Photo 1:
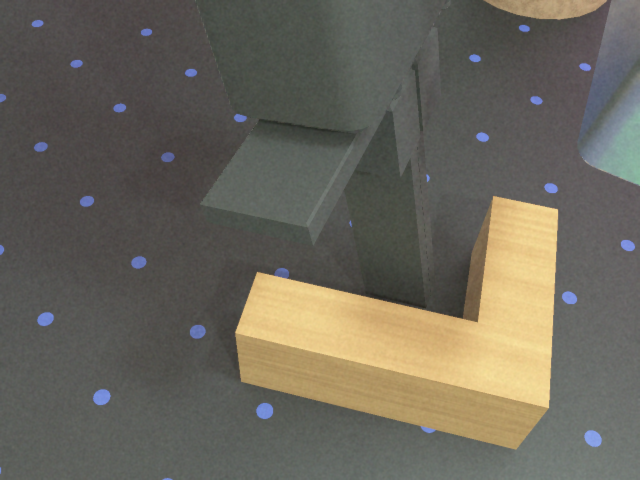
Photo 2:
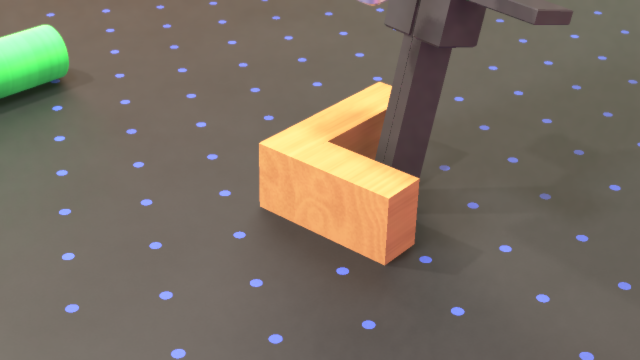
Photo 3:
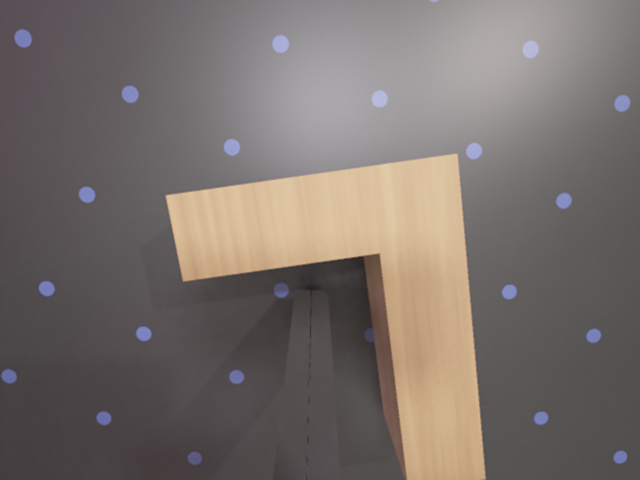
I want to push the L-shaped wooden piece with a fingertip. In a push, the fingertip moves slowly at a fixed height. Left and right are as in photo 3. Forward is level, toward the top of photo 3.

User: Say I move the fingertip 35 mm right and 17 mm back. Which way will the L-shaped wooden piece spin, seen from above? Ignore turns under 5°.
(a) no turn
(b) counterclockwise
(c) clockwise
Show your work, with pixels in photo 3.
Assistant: The push goes from (310, 318) to (416, 368).
In photo 3, it goes mostly right.
The center of mass is at (366, 279). Projected to the push's height, it's at (362, 273).
The push's line passes below the center of mass.
Pushing right, below the center of mass, turns it counterclockwise.
Answer: b
